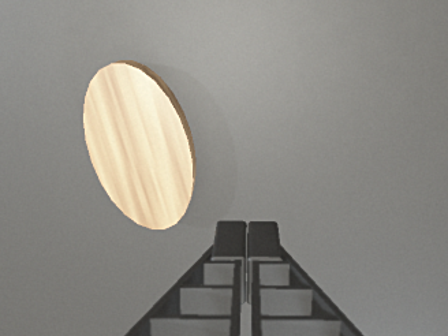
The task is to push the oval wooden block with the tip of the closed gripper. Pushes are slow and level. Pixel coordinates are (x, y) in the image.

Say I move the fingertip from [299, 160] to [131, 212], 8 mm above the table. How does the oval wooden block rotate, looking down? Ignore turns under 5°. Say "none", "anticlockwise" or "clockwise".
clockwise
